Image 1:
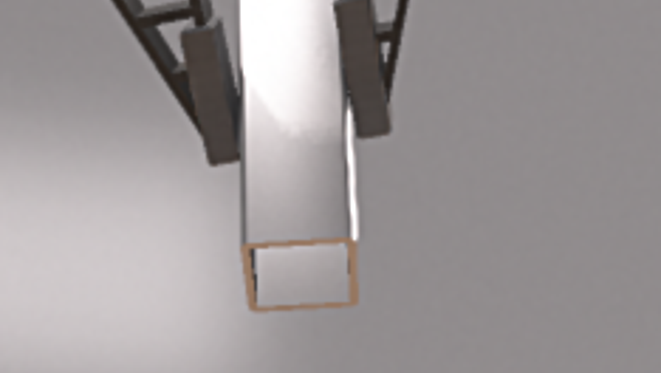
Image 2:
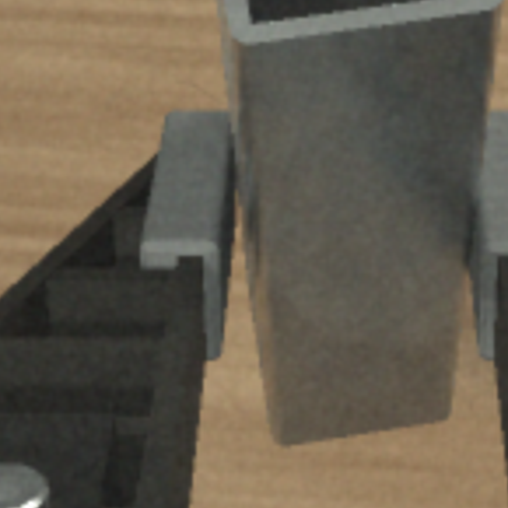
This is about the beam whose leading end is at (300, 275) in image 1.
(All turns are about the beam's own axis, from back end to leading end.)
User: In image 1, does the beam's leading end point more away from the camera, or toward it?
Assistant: Toward
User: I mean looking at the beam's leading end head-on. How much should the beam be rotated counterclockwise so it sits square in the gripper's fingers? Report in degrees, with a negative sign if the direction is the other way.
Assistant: +10
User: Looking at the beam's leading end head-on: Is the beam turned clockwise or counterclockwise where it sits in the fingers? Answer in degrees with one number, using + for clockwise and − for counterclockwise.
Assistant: +10
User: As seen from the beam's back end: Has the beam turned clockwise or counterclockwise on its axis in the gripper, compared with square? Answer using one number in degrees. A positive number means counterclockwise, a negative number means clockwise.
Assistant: +10
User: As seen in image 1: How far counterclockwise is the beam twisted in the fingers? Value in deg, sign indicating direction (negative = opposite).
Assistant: -10
